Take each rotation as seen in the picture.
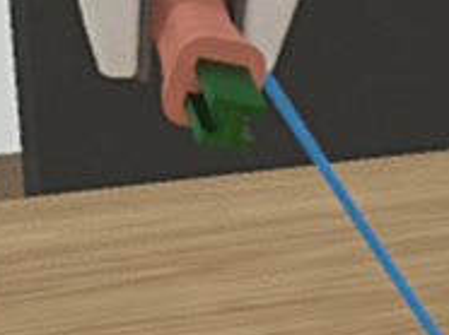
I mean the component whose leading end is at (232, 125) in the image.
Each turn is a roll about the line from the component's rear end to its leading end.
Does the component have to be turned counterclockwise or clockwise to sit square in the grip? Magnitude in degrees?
counterclockwise, 14 degrees
